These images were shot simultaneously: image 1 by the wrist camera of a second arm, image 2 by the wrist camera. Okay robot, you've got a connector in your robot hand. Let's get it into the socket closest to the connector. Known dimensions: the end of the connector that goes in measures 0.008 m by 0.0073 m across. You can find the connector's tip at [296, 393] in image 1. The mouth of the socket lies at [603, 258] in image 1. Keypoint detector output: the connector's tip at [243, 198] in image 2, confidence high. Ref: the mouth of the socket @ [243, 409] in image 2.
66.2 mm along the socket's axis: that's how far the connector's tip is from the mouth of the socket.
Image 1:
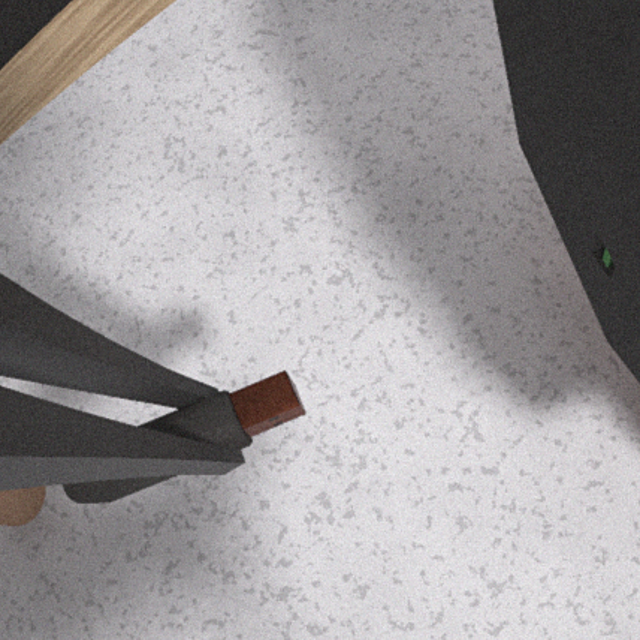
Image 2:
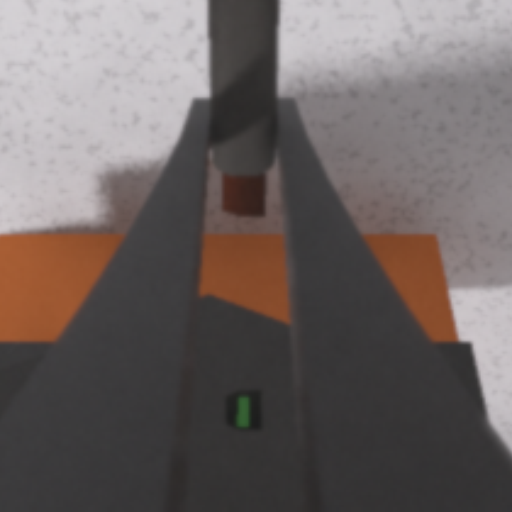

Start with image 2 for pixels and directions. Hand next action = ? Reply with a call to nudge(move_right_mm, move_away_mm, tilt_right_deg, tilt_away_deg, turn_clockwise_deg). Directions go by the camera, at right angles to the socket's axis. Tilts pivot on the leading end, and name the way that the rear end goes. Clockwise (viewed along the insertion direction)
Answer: nudge(-0.1, -0.1, 0, 0, 0)
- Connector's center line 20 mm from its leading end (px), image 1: [202, 432]
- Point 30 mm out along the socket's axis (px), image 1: [469, 318]
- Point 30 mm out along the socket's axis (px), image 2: [243, 325]
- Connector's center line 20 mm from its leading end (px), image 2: [243, 113]
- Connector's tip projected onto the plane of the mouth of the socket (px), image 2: [244, 409]
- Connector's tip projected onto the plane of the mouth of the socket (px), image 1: [603, 257]
